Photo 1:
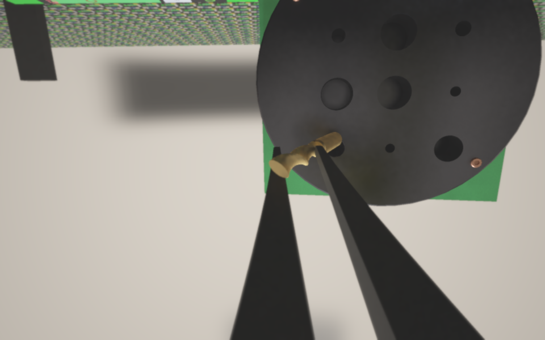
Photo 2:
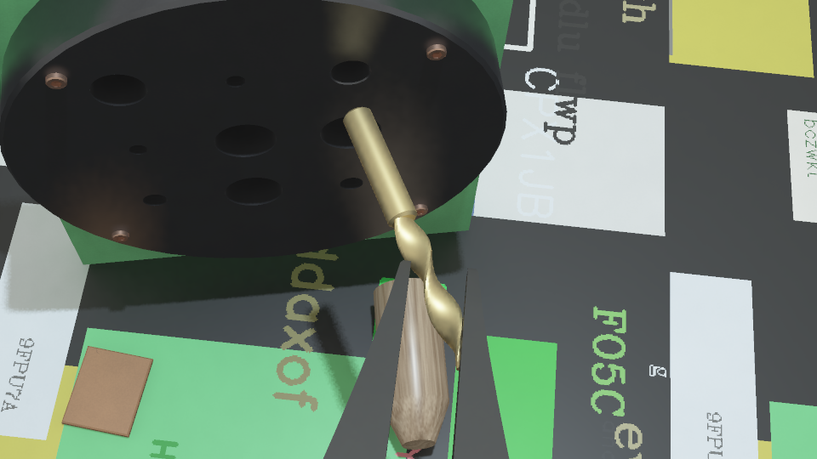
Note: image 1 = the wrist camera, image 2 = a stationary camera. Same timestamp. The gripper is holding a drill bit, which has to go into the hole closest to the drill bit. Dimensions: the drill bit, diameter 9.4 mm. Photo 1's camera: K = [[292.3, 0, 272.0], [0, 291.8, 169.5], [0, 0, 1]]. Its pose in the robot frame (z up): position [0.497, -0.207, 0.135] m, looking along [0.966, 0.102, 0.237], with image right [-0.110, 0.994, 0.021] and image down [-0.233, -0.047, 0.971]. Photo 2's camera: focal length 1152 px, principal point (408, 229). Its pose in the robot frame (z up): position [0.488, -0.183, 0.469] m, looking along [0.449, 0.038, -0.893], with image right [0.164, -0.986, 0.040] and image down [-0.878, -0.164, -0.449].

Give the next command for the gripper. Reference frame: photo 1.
Swing the drill bit's back end 15 deg right, pivoting on its leading end. Shift the drill bit 7 mm down in the image. Then push it straight in.
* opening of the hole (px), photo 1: (335, 147)
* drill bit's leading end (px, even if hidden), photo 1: (334, 139)
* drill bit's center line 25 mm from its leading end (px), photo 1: (324, 144)
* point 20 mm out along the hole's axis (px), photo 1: (336, 153)
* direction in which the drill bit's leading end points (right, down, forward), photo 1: [0.42, -0.22, 0.88]
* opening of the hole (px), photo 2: (350, 72)
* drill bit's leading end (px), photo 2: (356, 114)
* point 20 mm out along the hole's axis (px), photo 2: (356, 127)
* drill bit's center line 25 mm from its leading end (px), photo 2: (385, 179)
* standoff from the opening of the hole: 11 mm
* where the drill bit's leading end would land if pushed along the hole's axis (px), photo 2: (352, 86)
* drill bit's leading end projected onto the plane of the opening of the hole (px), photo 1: (334, 137)
